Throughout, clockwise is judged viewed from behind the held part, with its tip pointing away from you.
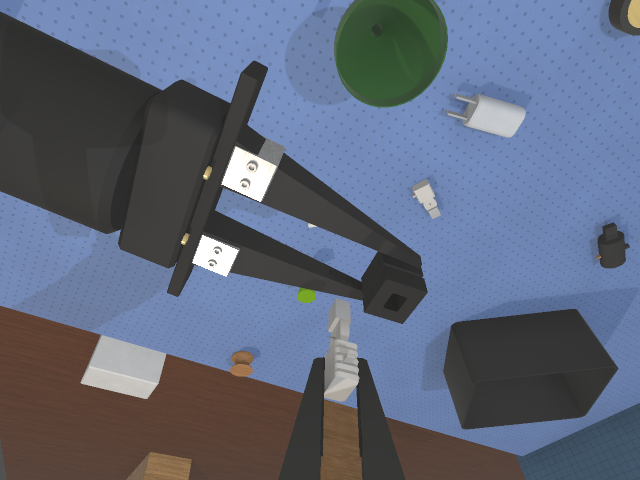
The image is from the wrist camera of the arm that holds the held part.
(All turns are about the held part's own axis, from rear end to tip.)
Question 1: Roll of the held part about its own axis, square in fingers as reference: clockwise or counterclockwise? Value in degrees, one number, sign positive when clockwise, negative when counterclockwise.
22
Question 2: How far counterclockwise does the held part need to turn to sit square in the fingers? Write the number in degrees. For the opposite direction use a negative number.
22
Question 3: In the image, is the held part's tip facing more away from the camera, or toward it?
Away
